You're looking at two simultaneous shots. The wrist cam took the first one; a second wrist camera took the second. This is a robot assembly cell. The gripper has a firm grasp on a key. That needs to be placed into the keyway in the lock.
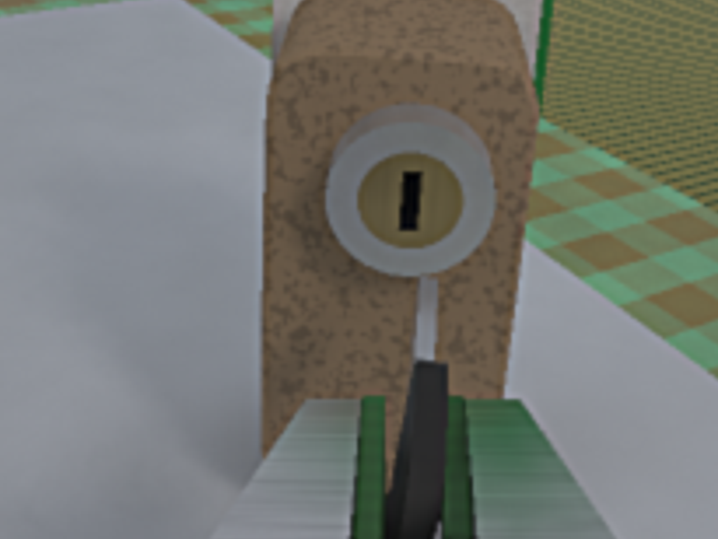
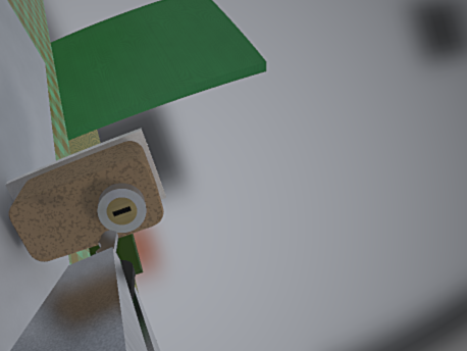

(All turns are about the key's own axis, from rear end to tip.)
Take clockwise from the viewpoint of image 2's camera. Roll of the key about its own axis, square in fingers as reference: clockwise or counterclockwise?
clockwise
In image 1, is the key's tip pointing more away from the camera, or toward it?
away
